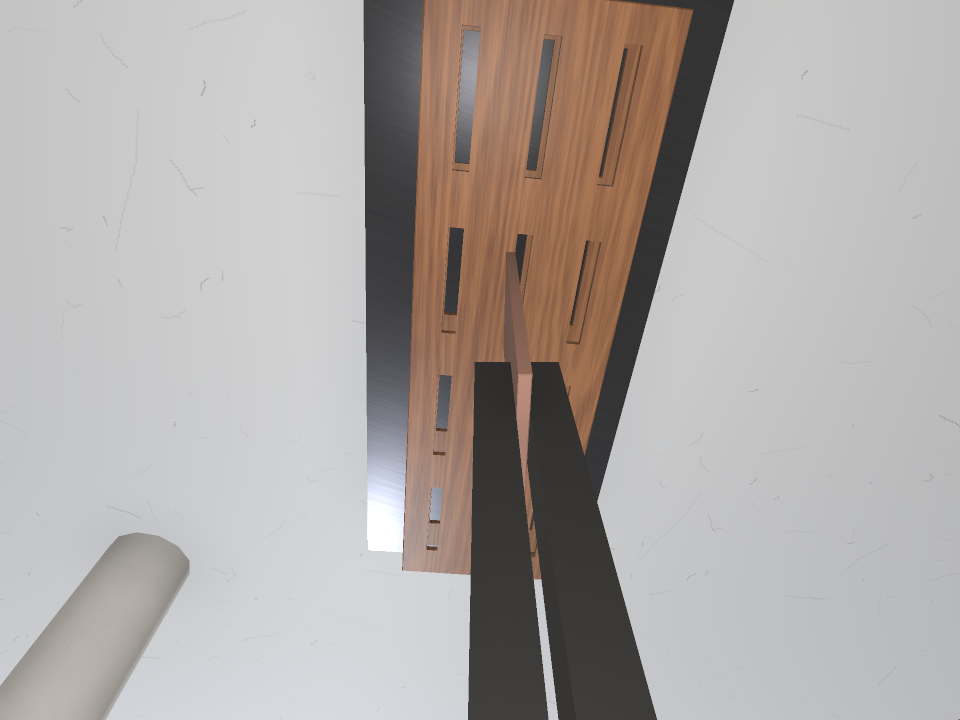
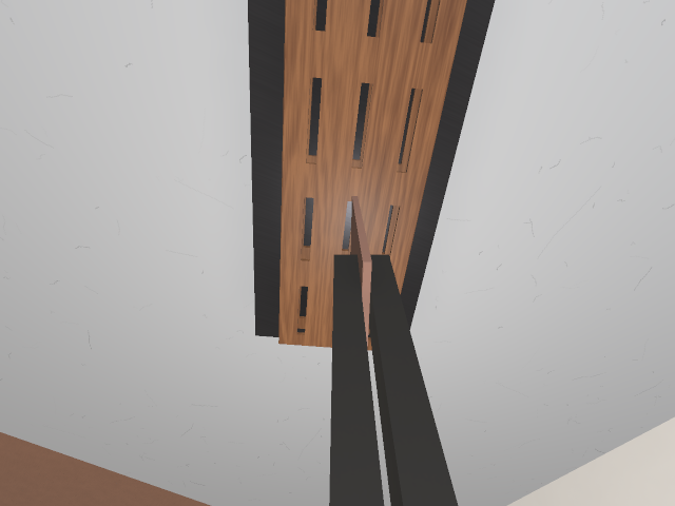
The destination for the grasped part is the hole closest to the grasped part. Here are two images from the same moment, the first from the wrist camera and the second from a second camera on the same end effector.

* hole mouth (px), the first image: [517, 289]
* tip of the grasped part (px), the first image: [509, 301]
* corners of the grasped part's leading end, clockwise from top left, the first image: [506, 251], [515, 251], [511, 346], [503, 346]
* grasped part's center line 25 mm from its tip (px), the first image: [512, 337]
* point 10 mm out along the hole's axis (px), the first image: [519, 300]
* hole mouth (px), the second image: [348, 234]
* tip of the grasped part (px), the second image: [353, 228]
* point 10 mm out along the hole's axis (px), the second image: [348, 242]
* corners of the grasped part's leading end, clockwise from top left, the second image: [351, 195], [357, 195], [355, 257], [350, 257]
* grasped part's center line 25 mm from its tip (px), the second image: [356, 248]
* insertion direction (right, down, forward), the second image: [0.00, -0.48, 0.88]
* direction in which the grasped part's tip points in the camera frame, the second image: [-0.01, -0.44, 0.90]
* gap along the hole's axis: 1.0 mm
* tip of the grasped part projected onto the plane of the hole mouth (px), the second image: [353, 227]
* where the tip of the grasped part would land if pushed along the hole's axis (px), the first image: [508, 300]
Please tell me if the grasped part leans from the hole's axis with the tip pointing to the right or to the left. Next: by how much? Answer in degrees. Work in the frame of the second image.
left, 1°
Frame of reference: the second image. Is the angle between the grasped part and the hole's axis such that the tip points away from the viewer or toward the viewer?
away
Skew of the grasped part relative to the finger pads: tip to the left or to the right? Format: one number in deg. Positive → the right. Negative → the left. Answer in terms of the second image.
-1
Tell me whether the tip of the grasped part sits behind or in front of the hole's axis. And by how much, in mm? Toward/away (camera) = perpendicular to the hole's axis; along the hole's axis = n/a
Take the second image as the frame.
in front, 3.9 mm
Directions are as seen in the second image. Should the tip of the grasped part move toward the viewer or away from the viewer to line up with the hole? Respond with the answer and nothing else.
away
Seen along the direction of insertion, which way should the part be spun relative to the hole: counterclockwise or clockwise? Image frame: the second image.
It should be spun clockwise.
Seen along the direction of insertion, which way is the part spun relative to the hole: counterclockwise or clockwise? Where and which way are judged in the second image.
It's spun counterclockwise.
